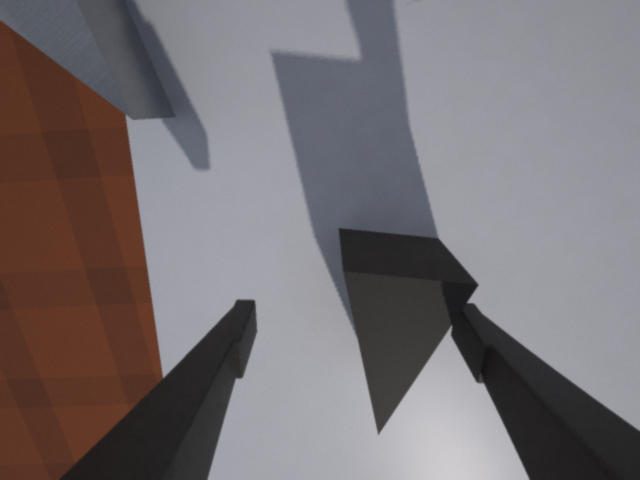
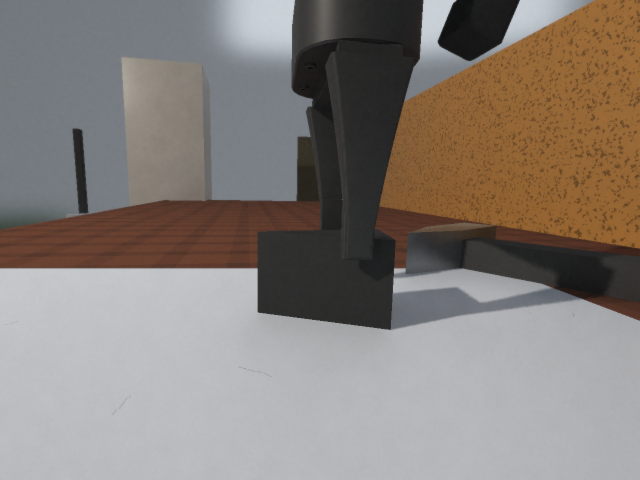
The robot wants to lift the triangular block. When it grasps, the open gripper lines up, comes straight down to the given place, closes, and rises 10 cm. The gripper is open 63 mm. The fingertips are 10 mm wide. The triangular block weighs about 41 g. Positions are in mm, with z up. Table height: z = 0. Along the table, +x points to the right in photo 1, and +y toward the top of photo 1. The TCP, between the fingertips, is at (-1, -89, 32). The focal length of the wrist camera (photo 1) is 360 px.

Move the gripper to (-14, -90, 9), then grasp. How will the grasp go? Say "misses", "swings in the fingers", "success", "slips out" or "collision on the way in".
collision on the way in

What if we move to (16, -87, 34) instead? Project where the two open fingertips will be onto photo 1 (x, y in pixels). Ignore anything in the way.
(308, 317) and (510, 320)

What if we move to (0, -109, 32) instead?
(263, 366) and (447, 370)

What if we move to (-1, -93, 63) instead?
(234, 398) and (493, 403)
